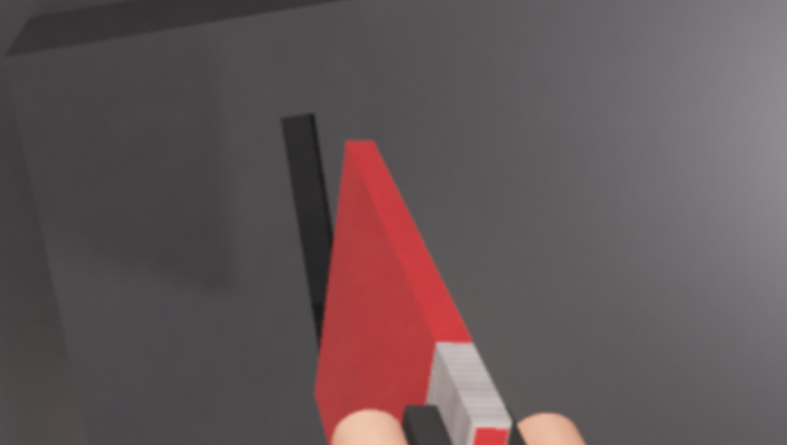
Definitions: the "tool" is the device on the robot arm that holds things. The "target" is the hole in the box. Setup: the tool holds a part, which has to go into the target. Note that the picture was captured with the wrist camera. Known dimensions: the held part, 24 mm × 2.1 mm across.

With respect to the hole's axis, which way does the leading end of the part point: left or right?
Left
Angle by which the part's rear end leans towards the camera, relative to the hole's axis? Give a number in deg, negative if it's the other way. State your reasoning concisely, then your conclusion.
If it were straight, the part would be seen about 26° from end-on
It's seen about 35° from end-on
Its rear end leans 35 - 26 = 9° away from the camera, so its leading end points towards the camera
Final answer: -9
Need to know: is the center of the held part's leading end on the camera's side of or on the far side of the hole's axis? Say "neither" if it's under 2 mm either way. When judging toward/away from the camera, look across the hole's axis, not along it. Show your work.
Leading end at (342, 272), hole at (317, 243)
Gap along the axis ≈ 12.0 mm
Pushed straight in, it lands at (327, 214)
Its miss has a component of 26.0 px towards the camera
Scale that way ≈ 10.21 px/mm
Offset = 26.0 / 10.21 = 2.5 mm
Final answer: Camera's side
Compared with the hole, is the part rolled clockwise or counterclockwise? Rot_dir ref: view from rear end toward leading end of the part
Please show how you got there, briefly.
Across its leading end, its midline runs from (329, 272) to (355, 272)
Matched to the hole, that would run from (329, 274) to (355, 270)
So it's rolled about 13° clockwise
Final answer: Clockwise
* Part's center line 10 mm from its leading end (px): (369, 349)
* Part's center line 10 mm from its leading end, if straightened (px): (357, 332)
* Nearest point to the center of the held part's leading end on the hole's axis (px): (331, 304)
